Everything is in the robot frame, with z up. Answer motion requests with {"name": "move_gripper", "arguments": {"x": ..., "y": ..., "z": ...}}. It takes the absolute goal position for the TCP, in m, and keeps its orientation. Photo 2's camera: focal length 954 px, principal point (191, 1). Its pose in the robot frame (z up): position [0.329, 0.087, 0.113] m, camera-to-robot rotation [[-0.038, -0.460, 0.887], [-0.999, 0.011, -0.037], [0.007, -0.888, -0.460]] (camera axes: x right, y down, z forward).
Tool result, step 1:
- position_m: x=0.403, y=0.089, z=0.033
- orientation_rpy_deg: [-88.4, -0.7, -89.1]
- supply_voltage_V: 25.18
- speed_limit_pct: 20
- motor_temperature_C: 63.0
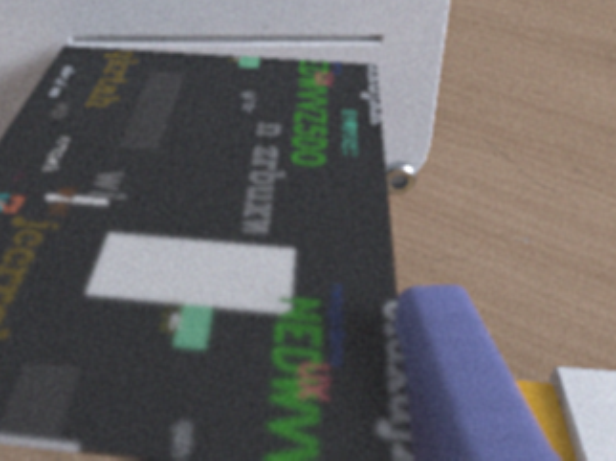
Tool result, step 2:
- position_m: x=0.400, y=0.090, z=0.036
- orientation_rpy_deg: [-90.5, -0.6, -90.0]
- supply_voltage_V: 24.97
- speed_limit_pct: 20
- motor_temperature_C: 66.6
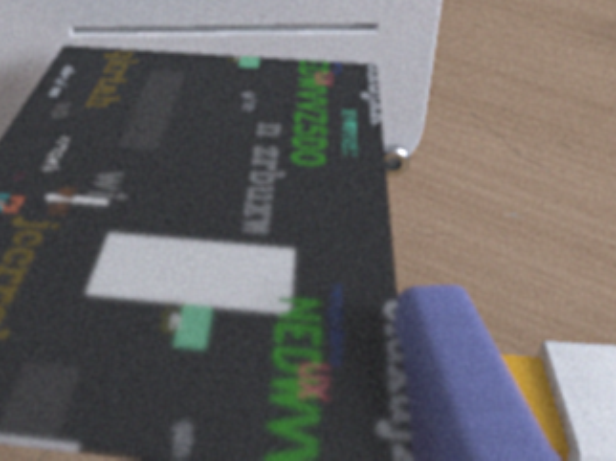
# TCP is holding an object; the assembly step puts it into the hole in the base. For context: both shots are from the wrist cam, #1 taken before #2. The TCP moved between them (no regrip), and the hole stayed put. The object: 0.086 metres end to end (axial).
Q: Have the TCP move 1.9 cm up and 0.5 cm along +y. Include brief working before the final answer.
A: Now at x=0.400, y=0.090, z=0.036
Move by x=0.000, y=0.005, z=0.019
x: 0.400 + 0.000 = 0.400
y: 0.090 + 0.005 = 0.095
z: 0.036 + 0.019 = 0.055
Answer: {"name": "move_gripper", "arguments": {"x": 0.400, "y": 0.095, "z": 0.055}}
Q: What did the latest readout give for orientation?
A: [-90.5, -0.6, -90.0]
